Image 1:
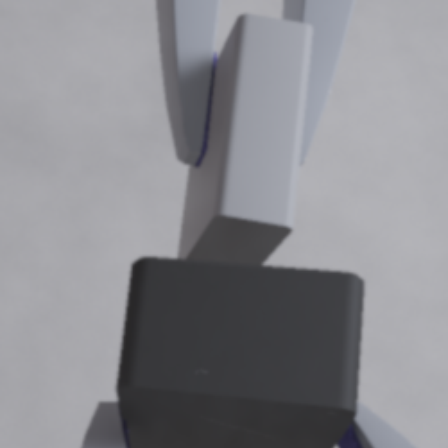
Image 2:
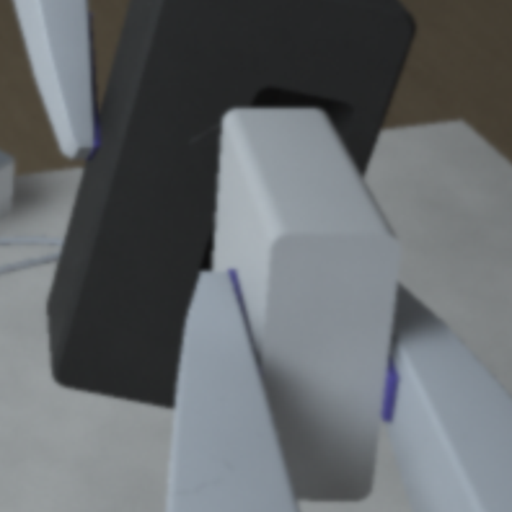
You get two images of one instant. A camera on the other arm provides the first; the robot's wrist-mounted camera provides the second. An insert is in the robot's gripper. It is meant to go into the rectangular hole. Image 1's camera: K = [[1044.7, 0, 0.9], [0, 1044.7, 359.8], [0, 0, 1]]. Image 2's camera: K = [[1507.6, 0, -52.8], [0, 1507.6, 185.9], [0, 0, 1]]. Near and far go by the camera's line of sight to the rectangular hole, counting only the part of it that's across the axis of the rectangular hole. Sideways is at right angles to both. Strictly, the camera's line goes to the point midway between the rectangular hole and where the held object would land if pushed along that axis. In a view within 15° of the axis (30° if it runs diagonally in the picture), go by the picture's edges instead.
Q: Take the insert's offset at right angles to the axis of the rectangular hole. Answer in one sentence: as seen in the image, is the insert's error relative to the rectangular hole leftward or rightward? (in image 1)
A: Its error is rightward.

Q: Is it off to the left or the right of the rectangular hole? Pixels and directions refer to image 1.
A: right

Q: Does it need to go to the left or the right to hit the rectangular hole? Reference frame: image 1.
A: left

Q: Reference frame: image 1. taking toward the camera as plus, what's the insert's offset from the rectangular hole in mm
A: +2 mm
